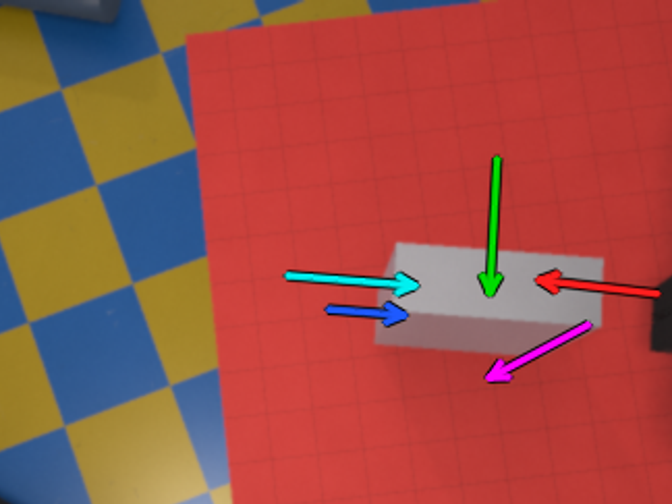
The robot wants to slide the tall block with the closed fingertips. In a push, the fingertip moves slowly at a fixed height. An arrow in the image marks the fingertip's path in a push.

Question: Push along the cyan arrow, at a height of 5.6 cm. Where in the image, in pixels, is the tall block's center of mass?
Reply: (475, 306)

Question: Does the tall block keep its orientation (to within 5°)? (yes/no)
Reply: yes
